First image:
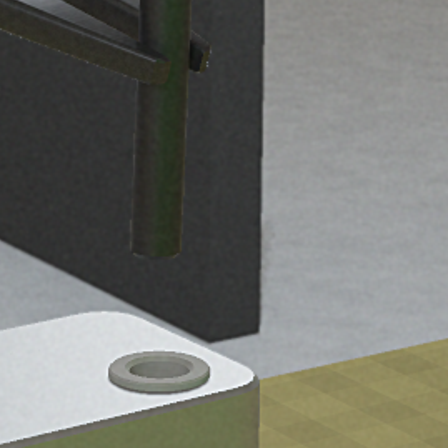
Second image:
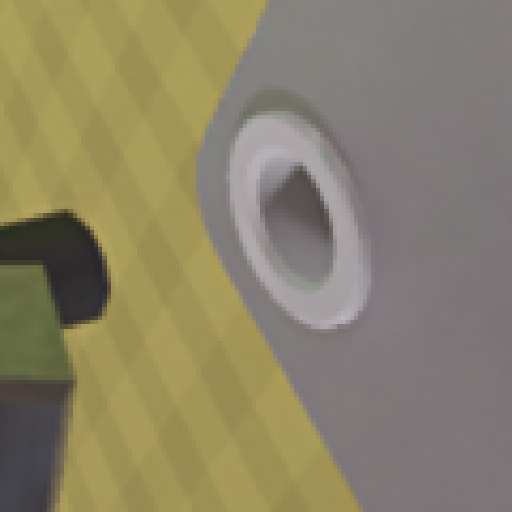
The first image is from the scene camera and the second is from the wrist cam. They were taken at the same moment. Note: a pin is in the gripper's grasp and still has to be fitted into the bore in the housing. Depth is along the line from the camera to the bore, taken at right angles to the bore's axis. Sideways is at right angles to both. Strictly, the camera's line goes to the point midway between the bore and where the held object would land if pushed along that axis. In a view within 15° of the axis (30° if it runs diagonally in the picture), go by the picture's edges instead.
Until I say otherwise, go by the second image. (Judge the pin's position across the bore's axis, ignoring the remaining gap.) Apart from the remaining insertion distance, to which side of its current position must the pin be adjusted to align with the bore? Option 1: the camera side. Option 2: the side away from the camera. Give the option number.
2
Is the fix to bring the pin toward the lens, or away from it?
Away from the lens, 1 mm.
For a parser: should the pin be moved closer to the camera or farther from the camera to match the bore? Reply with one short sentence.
It should be moved farther from the camera.
